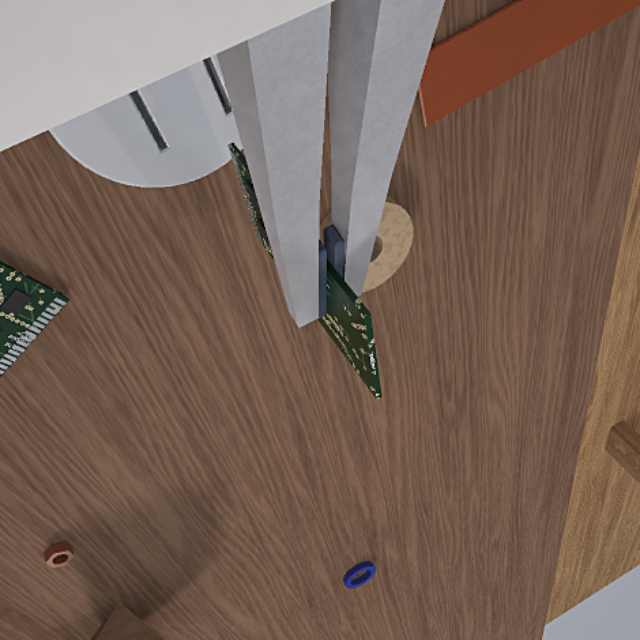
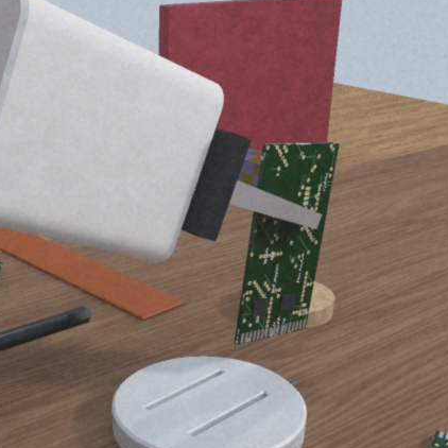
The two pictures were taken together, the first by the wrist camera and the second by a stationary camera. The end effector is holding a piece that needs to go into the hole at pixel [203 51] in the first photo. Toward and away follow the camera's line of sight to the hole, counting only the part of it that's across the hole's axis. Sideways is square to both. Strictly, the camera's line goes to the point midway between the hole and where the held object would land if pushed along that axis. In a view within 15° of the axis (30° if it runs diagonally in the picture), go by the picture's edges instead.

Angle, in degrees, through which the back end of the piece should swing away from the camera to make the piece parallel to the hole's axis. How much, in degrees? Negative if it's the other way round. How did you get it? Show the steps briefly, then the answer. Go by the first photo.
If it were straight, the piece would be seen about 36° from end-on
It's seen about 44° from end-on
Its back end leans 44 - 36 = 8° farther from the camera, so its tip points closer to the camera
Final answer: -8
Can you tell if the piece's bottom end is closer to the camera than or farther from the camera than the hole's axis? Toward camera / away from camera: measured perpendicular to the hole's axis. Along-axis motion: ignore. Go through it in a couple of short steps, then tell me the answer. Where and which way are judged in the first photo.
The first photo: tip at (246, 193), hole at (203, 51)
The second photo: tip at (271, 336), hole at (185, 388)
Let g be the gap along the axis, d the offset away from the first photo's camera, and s the offset to the right in the first photo
s ≈ -16.5 mm
In the first photo it looks 31.8 mm out along the axis: 0.45 g + 0.89 d + 0.09 s = 31.8
In the second photo it looks 19.4 mm out along the axis: 0.86 g + 0.46 d + 0.24 s = 19.4
Solving: g = 9.8 mm, d = 32.4 mm
Final answer: Farther
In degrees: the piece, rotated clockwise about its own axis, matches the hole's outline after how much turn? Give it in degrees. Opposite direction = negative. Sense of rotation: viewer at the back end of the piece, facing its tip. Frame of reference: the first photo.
-4
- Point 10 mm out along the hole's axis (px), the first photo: (218, 65)
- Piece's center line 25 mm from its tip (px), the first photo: (288, 248)
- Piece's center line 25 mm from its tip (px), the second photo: (282, 268)
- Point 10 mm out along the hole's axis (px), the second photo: (186, 362)
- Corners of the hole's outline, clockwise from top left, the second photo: (144, 406), (219, 369), (224, 371), (148, 409)
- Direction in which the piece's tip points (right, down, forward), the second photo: [-0.10, 0.92, 0.37]
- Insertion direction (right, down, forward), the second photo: [-0.01, 0.89, 0.47]
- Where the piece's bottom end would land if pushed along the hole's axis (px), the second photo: (269, 361)
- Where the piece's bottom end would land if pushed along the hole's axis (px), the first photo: (232, 177)
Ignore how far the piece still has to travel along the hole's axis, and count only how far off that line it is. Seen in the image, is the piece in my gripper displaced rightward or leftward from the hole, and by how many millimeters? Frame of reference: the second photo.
Rightward, 28.3 mm
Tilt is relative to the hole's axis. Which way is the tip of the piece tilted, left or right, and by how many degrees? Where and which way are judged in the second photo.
Left, 5 degrees
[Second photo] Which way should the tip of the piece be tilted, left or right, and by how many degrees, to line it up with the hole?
Right, 5 degrees
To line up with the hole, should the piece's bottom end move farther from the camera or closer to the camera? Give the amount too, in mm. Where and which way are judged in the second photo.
22.7 mm closer
